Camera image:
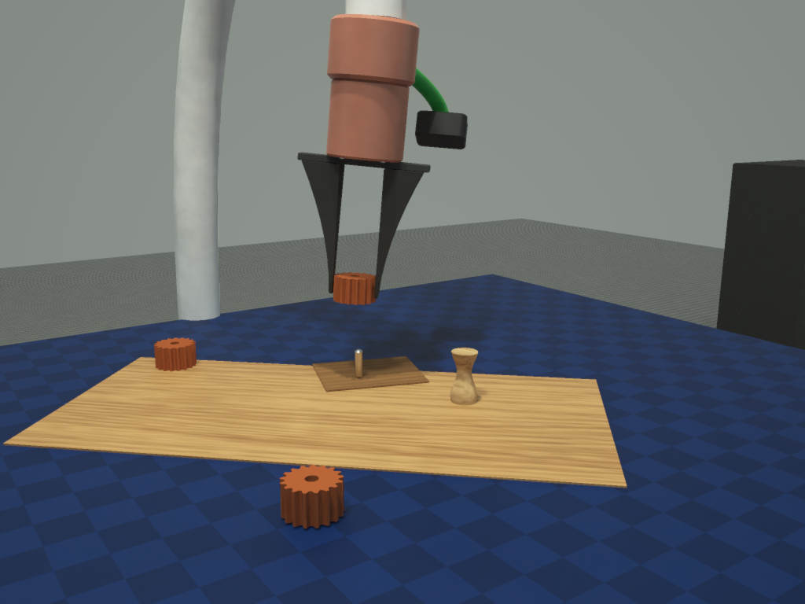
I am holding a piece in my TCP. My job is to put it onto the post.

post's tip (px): (358, 350)
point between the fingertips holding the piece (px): (353, 295)
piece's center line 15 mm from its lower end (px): (355, 283)
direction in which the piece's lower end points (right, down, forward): [-0.05, 0.98, 0.20]
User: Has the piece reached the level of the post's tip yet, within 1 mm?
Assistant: no
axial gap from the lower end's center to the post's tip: 45 mm
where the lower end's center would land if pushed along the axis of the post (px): (355, 350)
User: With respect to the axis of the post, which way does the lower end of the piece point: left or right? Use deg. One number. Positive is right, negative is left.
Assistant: -3
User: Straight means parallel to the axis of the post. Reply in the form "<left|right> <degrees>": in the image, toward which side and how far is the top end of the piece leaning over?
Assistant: right 3
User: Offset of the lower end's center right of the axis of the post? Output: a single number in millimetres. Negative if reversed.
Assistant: -3
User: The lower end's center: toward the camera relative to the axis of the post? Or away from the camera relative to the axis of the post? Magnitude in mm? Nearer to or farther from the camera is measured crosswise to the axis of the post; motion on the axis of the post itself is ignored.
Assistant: Hard to tell from this view: somewhere between 4 mm toward and 9 mm away. A closer look or another angle would help.
